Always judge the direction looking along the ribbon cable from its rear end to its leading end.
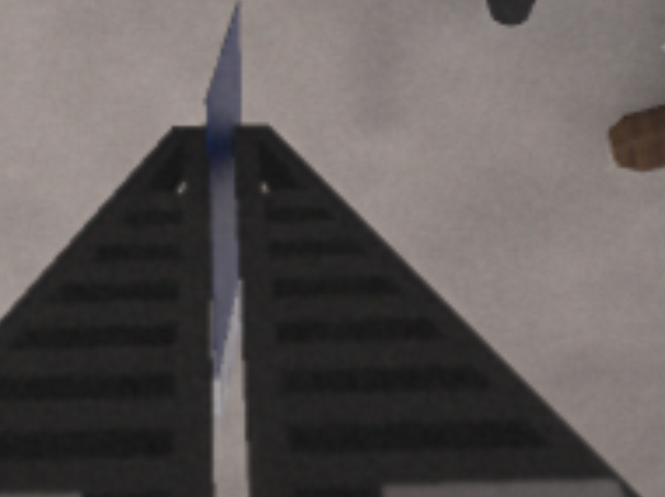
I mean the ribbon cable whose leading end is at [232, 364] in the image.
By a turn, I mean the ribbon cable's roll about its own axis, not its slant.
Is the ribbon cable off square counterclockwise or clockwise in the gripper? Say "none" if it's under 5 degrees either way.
Clockwise
